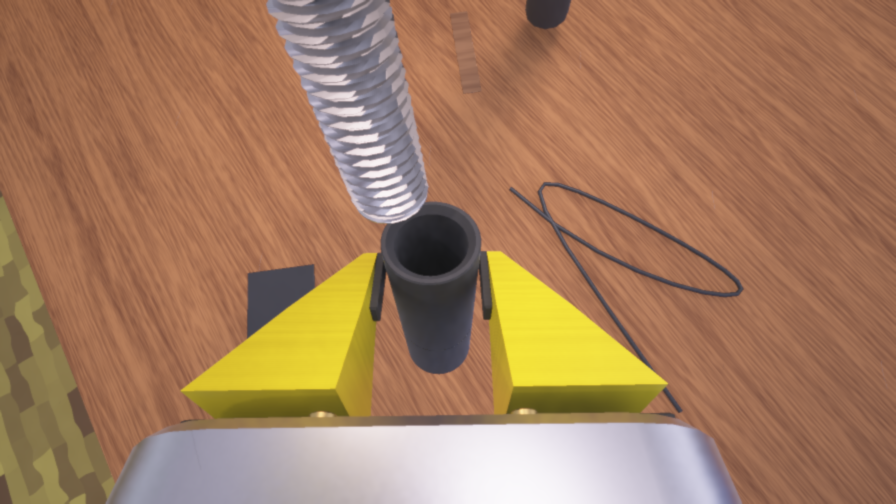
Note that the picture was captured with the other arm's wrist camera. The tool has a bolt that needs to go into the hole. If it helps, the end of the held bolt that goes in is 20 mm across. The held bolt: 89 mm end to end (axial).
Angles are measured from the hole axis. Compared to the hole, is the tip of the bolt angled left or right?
Right.

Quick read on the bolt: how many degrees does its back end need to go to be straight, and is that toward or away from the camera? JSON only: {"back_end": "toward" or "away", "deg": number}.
{"back_end": "toward", "deg": 2}

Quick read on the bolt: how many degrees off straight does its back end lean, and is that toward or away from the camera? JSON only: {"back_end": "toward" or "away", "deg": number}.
{"back_end": "away", "deg": 2}

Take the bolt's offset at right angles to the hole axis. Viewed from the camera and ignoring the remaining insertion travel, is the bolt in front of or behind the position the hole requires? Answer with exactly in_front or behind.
behind

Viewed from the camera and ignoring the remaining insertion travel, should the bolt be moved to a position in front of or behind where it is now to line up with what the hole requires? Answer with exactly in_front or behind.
in_front

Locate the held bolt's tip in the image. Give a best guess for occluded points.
(391, 196)

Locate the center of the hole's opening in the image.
(430, 239)

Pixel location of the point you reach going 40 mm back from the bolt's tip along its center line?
(343, 44)

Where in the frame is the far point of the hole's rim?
(426, 210)

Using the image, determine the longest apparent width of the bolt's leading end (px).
69 px

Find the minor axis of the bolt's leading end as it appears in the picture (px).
50 px

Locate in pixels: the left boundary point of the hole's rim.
(393, 244)

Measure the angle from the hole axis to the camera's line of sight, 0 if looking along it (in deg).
35 degrees

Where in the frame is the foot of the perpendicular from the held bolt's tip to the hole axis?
(429, 219)

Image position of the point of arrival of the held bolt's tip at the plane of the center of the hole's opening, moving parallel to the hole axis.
(395, 216)
